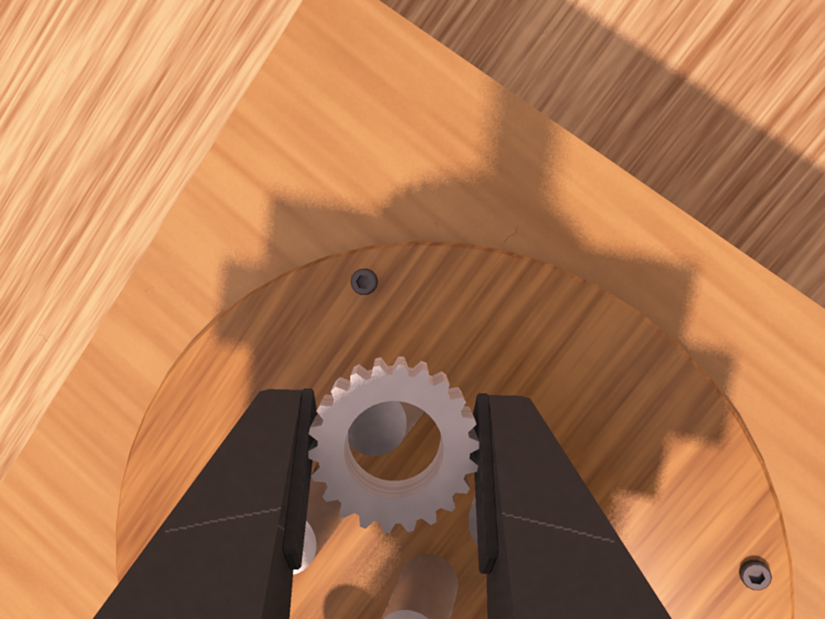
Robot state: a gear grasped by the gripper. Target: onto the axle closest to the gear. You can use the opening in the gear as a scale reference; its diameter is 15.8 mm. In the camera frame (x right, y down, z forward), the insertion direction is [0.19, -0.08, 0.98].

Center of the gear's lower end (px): (394,435)
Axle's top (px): (372,422)
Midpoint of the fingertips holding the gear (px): (395,402)
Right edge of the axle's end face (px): (406,423)
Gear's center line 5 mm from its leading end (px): (394,444)
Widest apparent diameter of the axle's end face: 70 px
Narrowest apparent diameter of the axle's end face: 66 px
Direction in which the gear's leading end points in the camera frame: [-0.02, -0.09, 1.00]
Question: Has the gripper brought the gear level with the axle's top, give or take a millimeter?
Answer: No
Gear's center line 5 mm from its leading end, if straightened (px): (387,443)
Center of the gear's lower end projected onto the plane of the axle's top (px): (408,418)
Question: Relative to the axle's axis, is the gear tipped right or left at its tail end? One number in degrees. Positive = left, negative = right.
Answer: -12
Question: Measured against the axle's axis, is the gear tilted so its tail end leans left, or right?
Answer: Right
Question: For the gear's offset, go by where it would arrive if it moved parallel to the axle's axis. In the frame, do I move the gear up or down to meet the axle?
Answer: down
